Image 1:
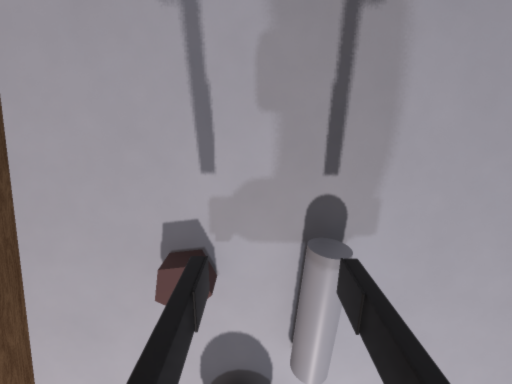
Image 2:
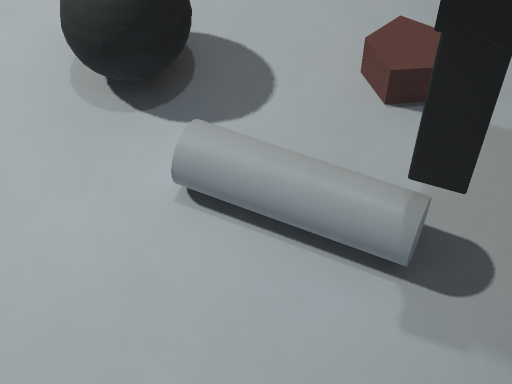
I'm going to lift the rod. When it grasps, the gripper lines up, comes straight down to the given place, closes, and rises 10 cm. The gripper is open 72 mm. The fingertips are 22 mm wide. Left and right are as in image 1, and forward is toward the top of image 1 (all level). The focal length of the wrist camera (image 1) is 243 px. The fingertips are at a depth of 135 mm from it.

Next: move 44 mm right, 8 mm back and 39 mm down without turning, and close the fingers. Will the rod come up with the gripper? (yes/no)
yes

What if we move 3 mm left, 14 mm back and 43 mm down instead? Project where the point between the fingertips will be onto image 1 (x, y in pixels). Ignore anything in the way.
(265, 256)
